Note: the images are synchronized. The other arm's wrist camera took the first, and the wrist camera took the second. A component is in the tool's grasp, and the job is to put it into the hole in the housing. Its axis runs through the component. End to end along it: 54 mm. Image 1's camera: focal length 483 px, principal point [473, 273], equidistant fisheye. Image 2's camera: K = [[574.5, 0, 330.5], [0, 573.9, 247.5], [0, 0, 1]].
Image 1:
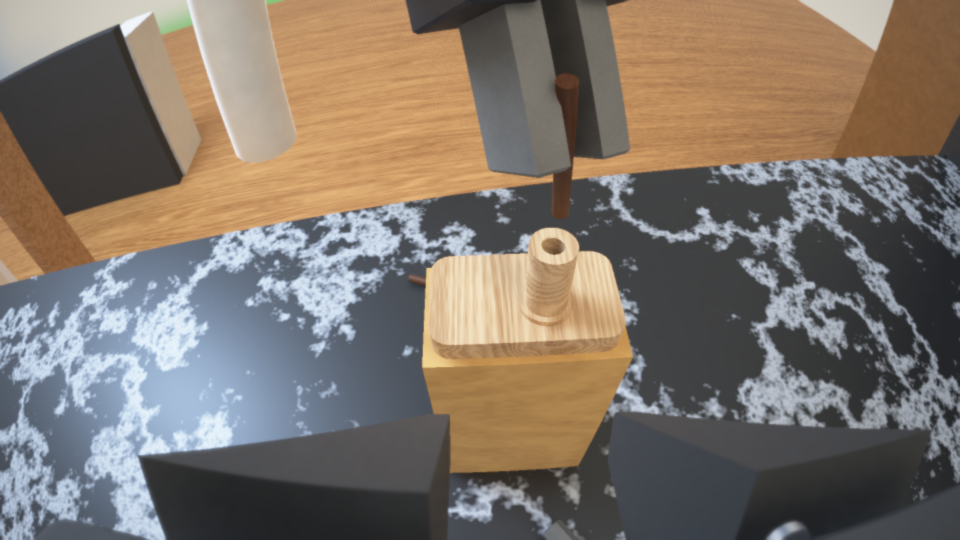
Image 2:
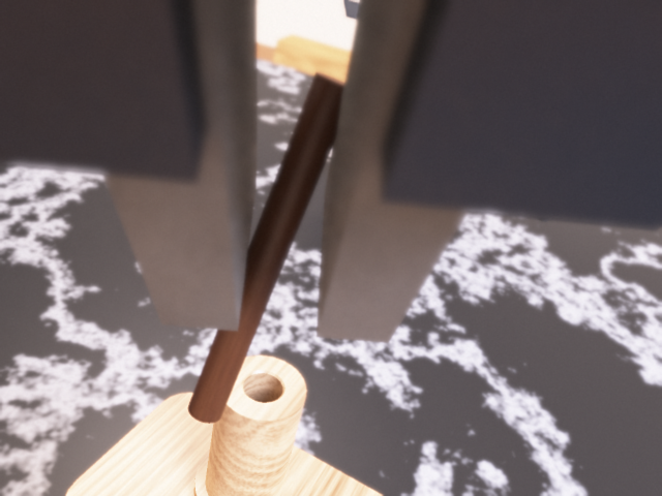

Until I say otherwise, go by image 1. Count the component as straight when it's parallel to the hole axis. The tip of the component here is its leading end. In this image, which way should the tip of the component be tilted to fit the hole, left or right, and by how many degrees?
Left, 2 degrees
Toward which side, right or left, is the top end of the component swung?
left
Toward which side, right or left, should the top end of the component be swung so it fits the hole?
right
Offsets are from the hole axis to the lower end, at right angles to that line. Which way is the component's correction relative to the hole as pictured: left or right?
Left
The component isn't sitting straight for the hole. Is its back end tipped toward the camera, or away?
Toward
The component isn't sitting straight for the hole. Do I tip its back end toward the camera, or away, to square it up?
Away
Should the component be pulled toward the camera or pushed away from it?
pulled
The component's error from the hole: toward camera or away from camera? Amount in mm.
Away from camera, 12.8 mm.
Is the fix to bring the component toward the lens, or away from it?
Toward the lens, 12.8 mm.
